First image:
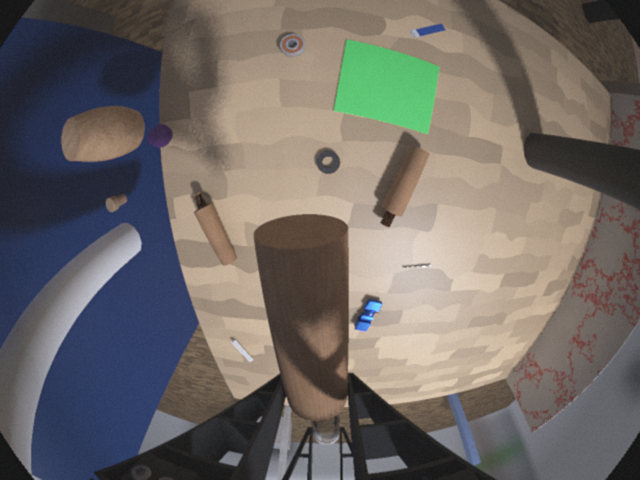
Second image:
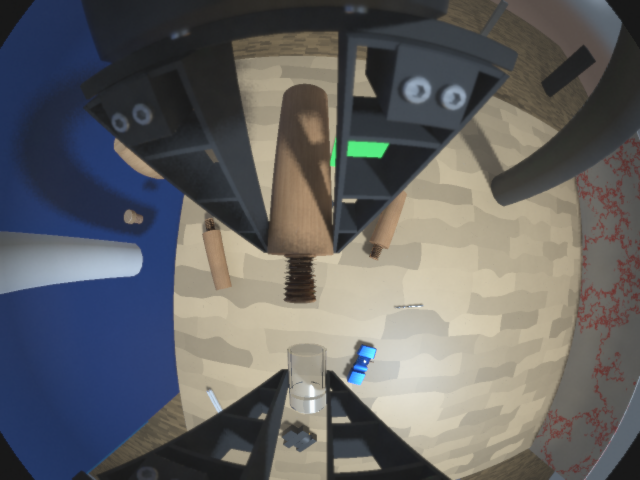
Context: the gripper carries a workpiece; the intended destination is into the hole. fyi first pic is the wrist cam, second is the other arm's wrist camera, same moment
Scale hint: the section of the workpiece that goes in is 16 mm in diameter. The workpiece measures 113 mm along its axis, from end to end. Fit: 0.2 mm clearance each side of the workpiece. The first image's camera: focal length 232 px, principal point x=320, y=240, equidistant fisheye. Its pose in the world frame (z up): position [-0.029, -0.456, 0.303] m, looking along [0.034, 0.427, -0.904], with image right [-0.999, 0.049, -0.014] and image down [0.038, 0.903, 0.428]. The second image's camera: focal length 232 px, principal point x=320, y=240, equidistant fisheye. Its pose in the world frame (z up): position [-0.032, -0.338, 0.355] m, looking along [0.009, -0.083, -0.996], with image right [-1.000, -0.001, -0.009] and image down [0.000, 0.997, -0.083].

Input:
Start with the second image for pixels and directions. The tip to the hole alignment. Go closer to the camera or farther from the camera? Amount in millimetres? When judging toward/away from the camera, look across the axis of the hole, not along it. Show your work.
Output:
The second image: tip at x=300, y=301, hole at x=306, y=349
The first image: tip at x=319, y=411, hole at x=325, y=421
Let g be the gap along the axis, d the offset away from the second image's camera, and s the offset to the right in the second image
s ≈ -3.1 mm
In the second image it looks 22.9 mm out along the axis: 0.93 g + 0.36 d = 22.9
In the first image it looks 6.5 mm out along the axis: 0.36 g + 0.93 d = 6.5
Solving: g = 25.8 mm, d = -3.0 mm
Answer: 3.0 mm farther

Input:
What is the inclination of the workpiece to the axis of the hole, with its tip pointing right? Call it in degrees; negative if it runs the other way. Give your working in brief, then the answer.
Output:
Tip at x=300, y=301
50 mm back along its center line: x=301, y=197
If it were straight, that would be at x=300, y=196
The difference has a component of 0.6 px right
At about 2.04 px/mm, that's 0.6 / 2.04 = 0.3 mm
Its tail end leans asin(0.3 / 50) = 0° that way
Answer: 0

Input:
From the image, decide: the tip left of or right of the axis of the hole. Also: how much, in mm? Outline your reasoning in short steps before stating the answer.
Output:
Tip at x=300, y=301, hole at x=306, y=349
Gap along the axis ≈ 25.8 mm
Pushed straight in, it lands at x=300, y=351
Its miss has a component of 6.3 px left
Scale that way ≈ 2.03 px/mm
Offset = 6.3 / 2.03 = 3.1 mm
Answer: 3.1 mm left
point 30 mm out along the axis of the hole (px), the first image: x=323, y=403
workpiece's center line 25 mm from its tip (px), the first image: x=316, y=392
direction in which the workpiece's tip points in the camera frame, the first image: [0.04, 0.92, 0.40]
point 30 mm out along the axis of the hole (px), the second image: x=306, y=291
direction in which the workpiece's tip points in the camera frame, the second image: [-0.01, 0.99, -0.11]
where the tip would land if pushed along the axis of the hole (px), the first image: x=321, y=425
